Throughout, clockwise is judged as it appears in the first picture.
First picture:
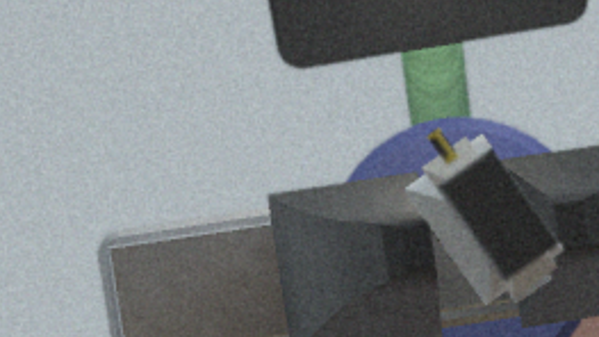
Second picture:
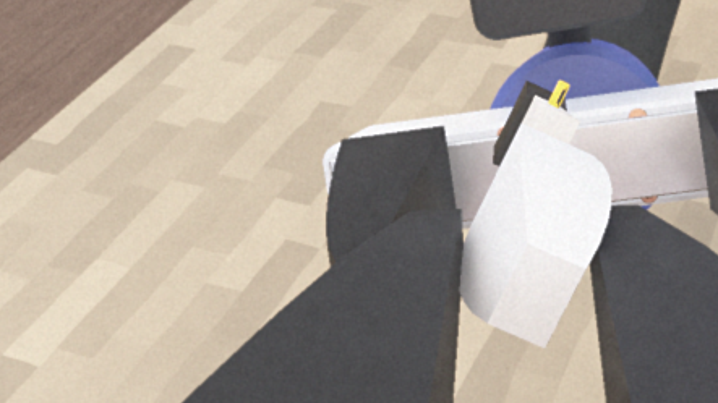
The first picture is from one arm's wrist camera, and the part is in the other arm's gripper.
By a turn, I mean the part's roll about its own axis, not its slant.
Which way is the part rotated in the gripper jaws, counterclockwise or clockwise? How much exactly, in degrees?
counterclockwise, 27 deg

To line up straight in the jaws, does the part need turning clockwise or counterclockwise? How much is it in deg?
clockwise, 27 deg

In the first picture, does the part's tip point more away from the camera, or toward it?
toward
